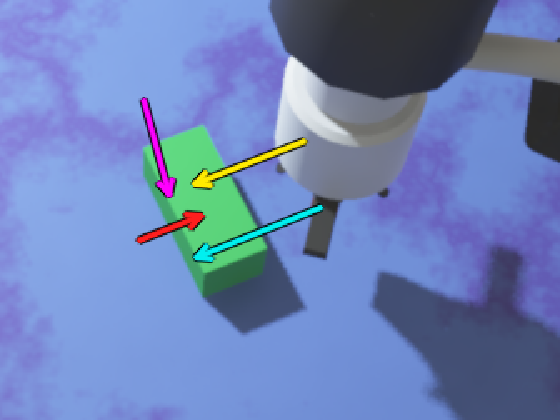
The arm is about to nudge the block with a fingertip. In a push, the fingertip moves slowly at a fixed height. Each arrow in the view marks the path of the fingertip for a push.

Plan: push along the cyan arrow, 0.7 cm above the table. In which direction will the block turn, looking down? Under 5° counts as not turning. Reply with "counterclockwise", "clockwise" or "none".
clockwise
